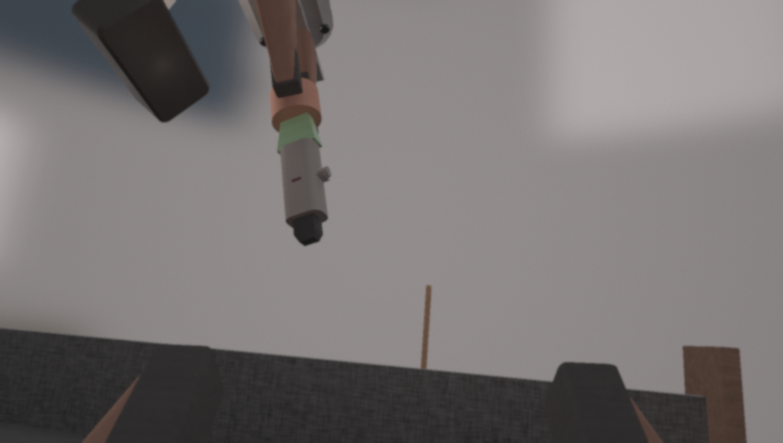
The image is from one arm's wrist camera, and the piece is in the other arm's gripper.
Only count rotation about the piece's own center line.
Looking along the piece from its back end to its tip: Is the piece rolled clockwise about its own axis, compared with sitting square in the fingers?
yes
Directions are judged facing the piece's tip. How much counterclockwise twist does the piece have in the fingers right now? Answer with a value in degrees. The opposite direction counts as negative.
13
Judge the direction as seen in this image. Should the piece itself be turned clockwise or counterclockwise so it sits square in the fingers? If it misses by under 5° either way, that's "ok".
clockwise
